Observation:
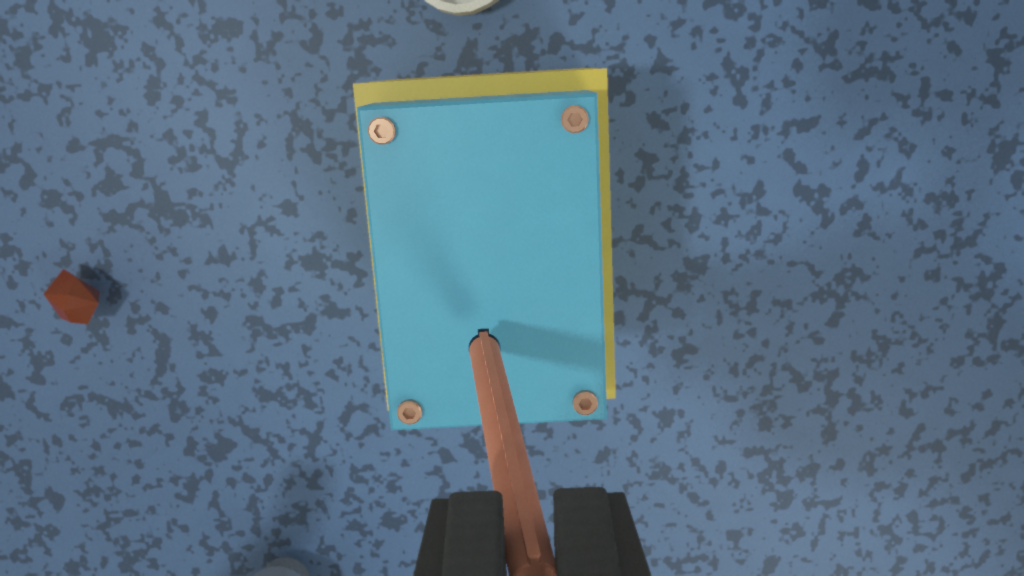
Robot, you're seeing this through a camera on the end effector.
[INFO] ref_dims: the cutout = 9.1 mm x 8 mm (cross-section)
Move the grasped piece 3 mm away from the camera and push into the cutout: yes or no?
No. Swing the grasped piece's rear end 8 deg left and 4 deg towards the camera, pivoting on its tip. Then make that move, and push it straight in.
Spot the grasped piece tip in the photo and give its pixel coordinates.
[484, 349]
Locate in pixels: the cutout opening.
[484, 348]
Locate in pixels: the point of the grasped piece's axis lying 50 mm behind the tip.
[509, 465]
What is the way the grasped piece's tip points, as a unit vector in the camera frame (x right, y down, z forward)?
[-0.12, -0.34, 0.93]
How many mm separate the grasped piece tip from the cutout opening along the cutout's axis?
9 mm
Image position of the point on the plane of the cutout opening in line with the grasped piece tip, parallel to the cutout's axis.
[485, 336]
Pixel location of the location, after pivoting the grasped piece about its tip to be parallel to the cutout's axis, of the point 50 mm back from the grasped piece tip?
[474, 445]
